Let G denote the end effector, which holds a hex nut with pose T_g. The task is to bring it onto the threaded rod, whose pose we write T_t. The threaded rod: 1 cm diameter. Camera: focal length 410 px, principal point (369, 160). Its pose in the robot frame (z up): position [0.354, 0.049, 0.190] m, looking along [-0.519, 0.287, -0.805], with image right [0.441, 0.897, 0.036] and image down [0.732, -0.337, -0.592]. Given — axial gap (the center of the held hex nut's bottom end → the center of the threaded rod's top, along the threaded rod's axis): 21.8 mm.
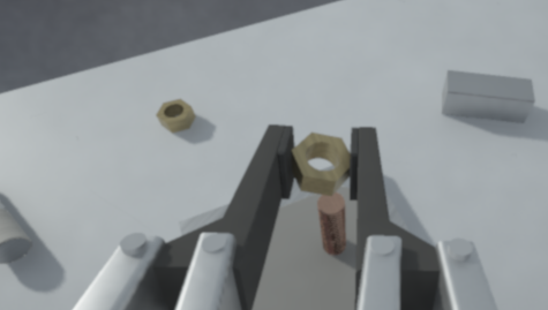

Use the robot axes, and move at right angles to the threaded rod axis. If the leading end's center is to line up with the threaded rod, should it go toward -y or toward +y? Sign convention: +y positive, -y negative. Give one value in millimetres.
3.2
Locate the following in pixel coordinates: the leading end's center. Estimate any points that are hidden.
(319, 172)
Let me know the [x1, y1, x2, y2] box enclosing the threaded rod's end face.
[317, 191, 344, 214]
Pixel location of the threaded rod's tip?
(331, 202)
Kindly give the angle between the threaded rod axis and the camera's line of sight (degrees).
30.5°
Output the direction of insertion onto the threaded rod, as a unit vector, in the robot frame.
[0.00, 0.00, -1.00]
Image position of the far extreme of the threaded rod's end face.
(330, 191)
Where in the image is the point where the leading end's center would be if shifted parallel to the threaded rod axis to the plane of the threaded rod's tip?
(323, 207)
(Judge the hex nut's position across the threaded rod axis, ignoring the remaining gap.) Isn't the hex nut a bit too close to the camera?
Yes
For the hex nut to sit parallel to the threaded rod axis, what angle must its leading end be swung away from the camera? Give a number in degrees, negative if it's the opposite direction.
-1.6
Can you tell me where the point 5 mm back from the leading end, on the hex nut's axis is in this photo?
(321, 162)
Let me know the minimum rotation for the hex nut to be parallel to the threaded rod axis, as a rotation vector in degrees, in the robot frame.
[10, -5, 0]
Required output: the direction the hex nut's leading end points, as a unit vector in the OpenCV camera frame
[-0.23, 0.58, 0.79]
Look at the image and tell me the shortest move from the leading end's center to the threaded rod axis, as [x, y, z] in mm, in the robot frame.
[-0.7, 3.2, 0.0]
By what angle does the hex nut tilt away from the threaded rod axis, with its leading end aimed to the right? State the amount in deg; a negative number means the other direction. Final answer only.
-11.0
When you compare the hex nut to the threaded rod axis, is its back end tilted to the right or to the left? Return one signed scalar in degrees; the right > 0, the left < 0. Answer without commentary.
11.0
